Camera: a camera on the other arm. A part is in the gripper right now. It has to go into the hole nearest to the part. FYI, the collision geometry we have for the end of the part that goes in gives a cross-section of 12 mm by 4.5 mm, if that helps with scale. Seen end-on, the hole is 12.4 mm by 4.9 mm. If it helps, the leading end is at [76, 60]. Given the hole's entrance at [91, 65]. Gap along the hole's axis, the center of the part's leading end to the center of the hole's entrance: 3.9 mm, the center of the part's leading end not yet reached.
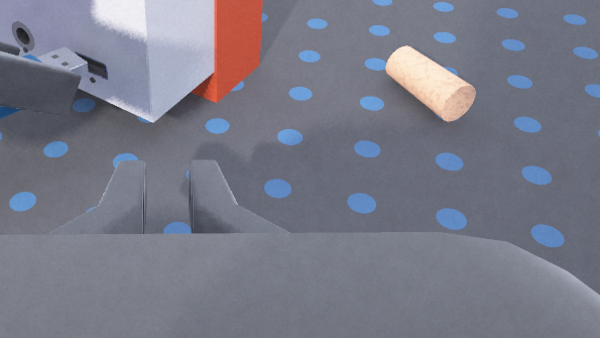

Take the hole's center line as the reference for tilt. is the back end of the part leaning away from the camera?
yes
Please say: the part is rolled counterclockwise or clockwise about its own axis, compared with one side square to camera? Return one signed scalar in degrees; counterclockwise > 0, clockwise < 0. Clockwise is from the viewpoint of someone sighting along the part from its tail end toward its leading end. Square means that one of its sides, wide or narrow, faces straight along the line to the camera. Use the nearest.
-35
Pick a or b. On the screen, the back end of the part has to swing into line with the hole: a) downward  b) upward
a
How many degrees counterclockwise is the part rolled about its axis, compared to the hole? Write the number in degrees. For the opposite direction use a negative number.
0
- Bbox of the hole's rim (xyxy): [75, 52, 107, 78]
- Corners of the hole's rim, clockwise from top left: [75, 52], [105, 65], [107, 78], [77, 65]
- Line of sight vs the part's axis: 63 deg
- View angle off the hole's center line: 56 deg
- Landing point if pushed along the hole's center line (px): [85, 54]
